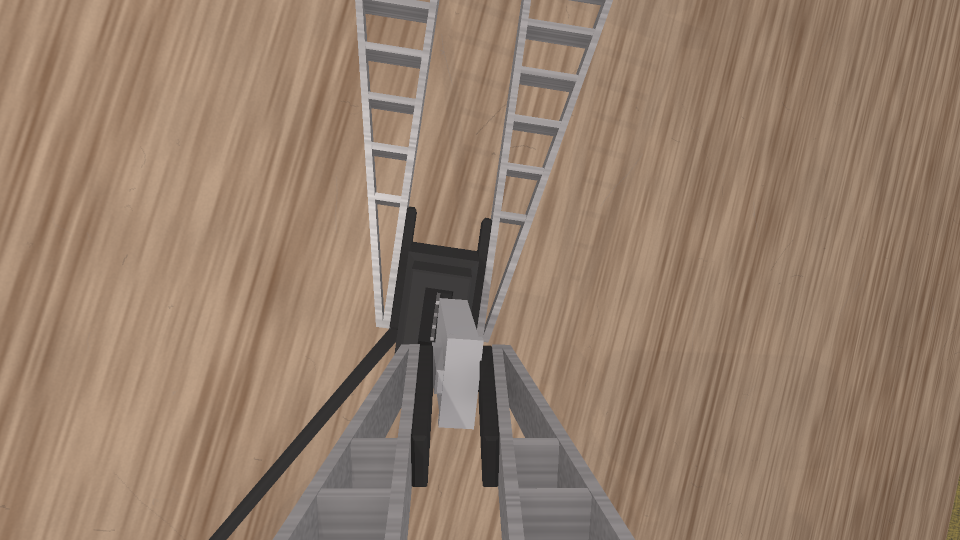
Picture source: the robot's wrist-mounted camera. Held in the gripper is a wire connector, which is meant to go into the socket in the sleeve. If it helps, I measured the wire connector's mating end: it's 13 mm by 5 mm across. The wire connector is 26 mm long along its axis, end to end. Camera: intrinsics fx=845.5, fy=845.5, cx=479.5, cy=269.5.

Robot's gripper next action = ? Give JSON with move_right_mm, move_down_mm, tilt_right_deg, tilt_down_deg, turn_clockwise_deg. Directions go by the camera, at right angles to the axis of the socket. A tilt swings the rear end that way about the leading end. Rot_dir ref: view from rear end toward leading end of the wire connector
{"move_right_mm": -3.2, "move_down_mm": 1.3, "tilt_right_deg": -4, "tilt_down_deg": -4, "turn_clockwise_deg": 3}

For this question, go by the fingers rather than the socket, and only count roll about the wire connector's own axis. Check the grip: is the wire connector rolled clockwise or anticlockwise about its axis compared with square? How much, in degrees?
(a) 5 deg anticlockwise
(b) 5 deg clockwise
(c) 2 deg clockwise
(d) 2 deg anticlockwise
b
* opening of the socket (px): [434, 322]
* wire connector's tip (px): [449, 333]
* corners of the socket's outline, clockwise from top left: [425, 287], [453, 291], [443, 357], [416, 353]
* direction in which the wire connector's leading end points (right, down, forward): [-0.10, -0.24, 0.97]
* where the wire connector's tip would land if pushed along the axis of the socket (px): [450, 315]
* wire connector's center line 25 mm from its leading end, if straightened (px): [448, 371]
